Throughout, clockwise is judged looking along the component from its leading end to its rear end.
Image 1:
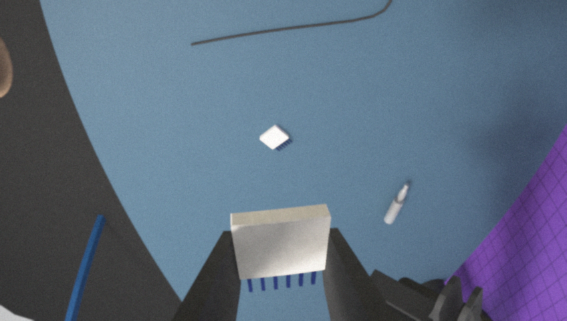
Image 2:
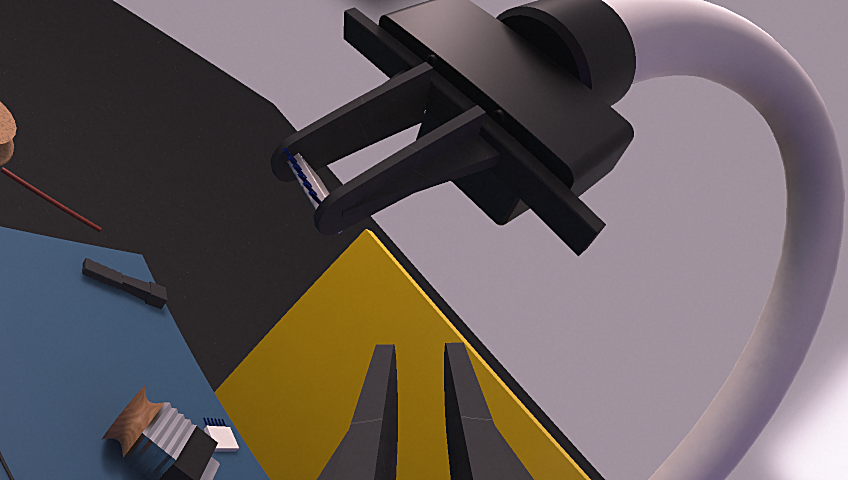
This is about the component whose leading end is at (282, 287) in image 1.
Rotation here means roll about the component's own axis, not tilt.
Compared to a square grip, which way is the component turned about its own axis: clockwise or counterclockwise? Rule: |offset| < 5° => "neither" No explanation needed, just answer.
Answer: Clockwise
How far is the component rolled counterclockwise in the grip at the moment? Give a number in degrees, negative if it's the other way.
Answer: -7
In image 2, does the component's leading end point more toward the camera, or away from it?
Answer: Toward
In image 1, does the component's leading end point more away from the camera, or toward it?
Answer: Away
